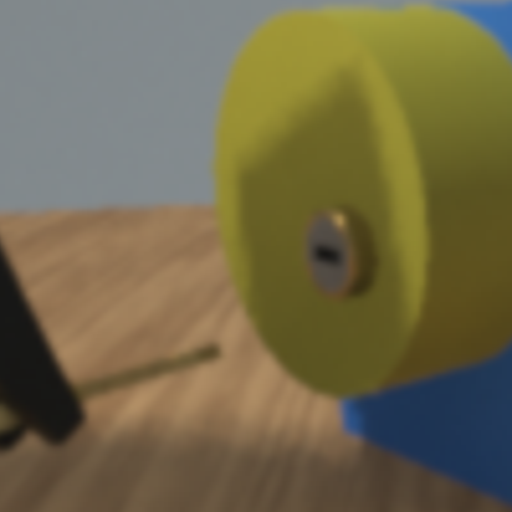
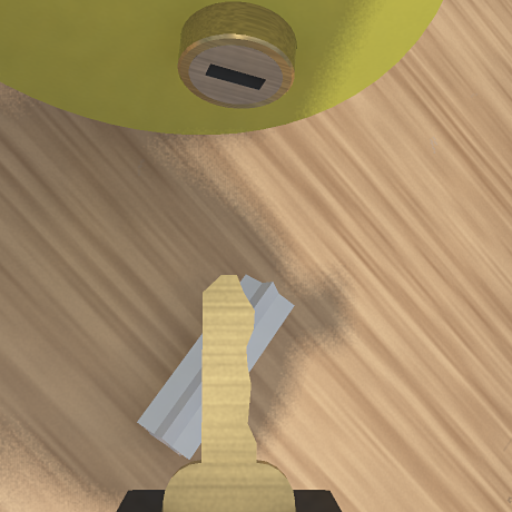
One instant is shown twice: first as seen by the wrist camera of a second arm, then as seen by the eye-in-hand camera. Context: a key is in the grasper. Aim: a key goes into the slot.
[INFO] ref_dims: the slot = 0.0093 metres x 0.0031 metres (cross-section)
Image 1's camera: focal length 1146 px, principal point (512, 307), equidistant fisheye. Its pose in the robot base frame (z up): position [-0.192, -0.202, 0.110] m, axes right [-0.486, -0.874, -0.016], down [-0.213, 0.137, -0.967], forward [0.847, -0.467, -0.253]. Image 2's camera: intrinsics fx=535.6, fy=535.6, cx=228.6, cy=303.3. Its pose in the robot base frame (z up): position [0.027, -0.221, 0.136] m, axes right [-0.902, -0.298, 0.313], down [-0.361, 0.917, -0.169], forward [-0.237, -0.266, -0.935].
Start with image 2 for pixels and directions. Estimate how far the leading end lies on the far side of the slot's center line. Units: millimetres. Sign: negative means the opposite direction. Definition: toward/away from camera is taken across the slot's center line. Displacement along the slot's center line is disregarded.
13.6
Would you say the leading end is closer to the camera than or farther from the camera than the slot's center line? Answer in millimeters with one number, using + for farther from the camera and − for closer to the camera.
13.6
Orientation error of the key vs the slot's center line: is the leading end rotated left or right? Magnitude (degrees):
left, 4.8°
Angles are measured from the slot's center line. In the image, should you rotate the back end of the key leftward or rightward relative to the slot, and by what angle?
Leftward, 4.8°
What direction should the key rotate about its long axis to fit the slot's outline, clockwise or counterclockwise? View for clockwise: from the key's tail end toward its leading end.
clockwise
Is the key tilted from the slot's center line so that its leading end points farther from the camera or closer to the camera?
closer
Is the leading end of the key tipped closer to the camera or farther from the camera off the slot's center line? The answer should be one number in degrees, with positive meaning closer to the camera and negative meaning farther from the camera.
2.9
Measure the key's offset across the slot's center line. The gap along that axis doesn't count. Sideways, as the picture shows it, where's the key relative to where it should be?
Too far right
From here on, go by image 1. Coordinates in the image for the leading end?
(216, 351)
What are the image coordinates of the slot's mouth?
(327, 255)
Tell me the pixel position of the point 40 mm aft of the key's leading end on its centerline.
(21, 409)
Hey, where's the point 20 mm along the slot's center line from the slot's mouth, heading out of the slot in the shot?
(239, 271)
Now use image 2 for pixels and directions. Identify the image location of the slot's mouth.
(235, 77)
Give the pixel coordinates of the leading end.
(229, 276)
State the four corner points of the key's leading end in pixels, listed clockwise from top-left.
(221, 275), (236, 275), (236, 278), (221, 278)
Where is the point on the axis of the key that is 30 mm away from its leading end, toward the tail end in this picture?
(229, 456)
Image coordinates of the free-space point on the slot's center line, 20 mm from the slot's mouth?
(225, 195)
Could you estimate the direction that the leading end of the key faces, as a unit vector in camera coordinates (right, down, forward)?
[0.00, -0.99, 0.15]
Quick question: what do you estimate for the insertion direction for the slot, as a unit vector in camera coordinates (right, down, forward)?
[0.08, -0.98, 0.20]
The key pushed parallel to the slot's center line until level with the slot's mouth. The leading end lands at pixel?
(242, 123)
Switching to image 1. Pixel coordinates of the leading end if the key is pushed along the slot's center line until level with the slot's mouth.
(346, 321)
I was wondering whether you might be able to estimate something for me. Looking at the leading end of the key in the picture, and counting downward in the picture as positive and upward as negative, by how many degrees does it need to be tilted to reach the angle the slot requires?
+2.8°
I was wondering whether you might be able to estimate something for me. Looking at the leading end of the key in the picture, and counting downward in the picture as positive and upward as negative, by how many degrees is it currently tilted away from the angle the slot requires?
-2.8°
